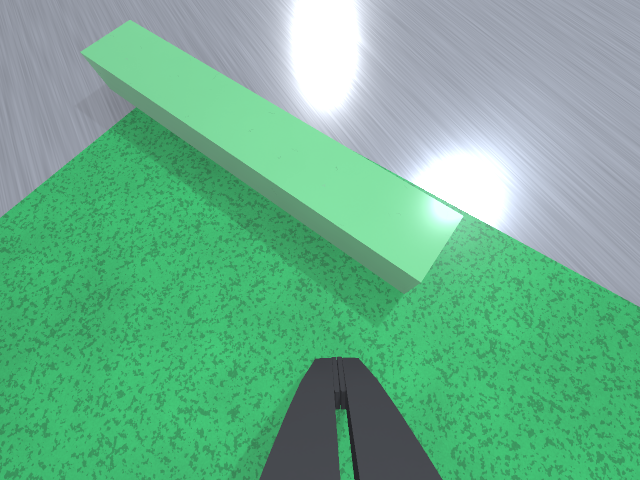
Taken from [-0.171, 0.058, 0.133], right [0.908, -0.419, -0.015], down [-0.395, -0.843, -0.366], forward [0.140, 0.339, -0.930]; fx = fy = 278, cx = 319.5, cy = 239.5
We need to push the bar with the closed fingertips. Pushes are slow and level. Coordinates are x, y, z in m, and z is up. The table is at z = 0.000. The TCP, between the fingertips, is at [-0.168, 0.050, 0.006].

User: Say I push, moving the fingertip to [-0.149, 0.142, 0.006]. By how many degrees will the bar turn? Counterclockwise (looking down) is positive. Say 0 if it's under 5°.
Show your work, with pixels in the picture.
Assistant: The push goes from [336, 364] to [293, 178].
In the picture, it goes mostly up.
The center of mass is at [249, 138]. Projected to the push's height, it's at [251, 146].
The push's line passes right of the center of mass.
Pushing up, right of the center of mass, turns it counterclockwise.
Answer: 11

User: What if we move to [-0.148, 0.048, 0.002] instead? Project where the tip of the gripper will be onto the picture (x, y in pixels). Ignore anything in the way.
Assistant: [379, 347]

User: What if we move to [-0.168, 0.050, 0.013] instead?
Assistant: [337, 365]
